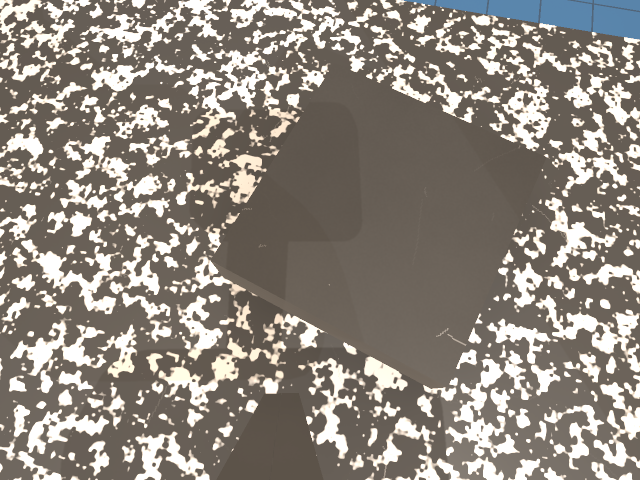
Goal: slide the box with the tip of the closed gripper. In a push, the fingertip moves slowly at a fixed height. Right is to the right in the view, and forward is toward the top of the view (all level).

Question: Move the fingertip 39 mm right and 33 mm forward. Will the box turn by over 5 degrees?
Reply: Yes.

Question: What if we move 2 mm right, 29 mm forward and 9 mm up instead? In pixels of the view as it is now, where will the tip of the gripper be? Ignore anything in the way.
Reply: (291, 295)

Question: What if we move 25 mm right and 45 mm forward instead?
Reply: (367, 249)
